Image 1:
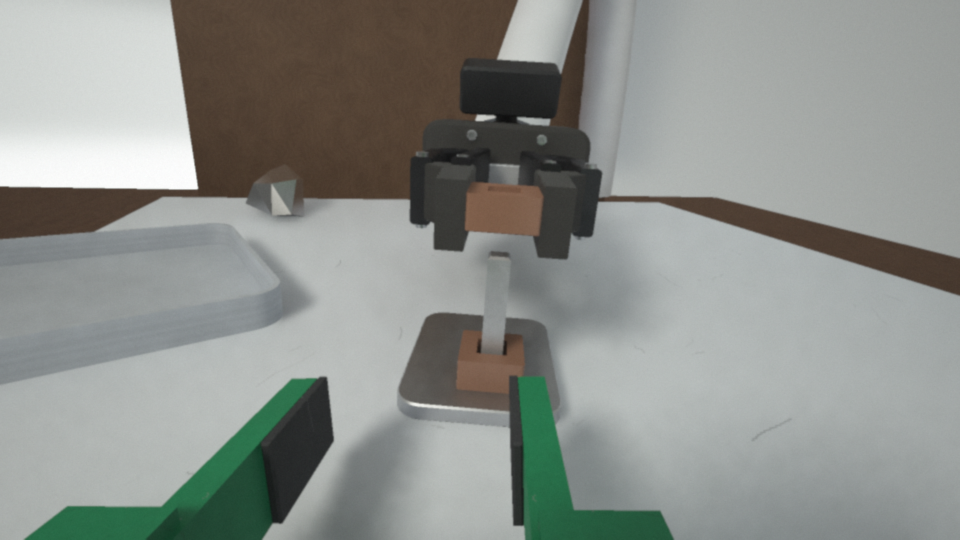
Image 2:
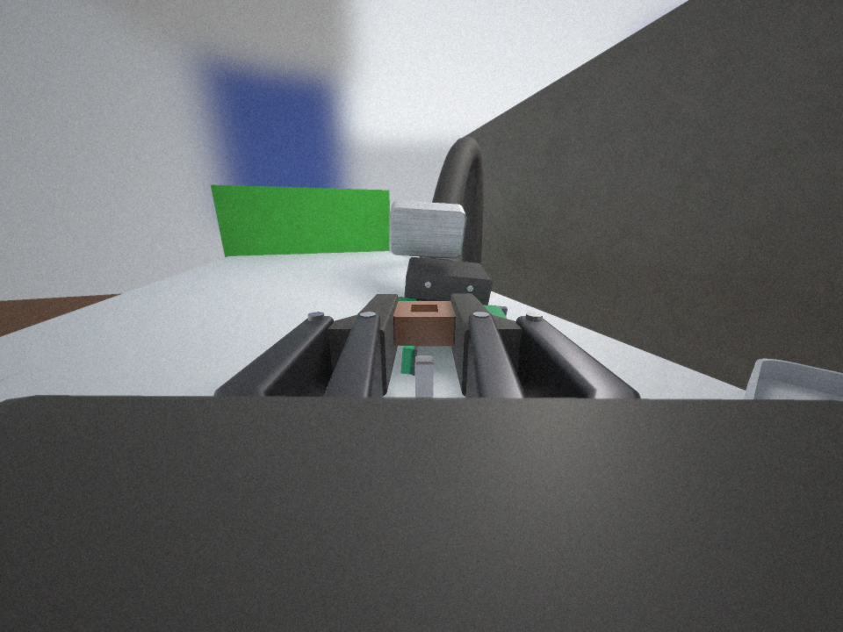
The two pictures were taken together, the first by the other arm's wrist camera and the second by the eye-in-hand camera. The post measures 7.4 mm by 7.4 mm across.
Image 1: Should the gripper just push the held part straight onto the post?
Yes. It's lined up and straight, so slide it straight on.
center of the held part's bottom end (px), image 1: (502, 225)
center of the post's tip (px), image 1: (499, 254)
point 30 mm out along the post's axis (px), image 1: (507, 160)
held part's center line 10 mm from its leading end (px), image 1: (504, 193)
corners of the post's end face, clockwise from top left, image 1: (491, 251), (508, 252), (508, 257), (490, 256)
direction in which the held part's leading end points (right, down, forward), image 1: [-0.06, 0.94, 0.33]
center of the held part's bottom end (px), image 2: (424, 335)
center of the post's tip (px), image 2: (424, 358)
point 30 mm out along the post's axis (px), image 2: (424, 286)
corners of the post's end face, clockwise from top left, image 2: (417, 355), (431, 355), (431, 361), (417, 361)
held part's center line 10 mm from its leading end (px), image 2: (424, 311)
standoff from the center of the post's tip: 9.9 mm
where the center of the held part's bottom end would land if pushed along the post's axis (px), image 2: (424, 357)
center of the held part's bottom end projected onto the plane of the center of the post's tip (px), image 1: (499, 254)
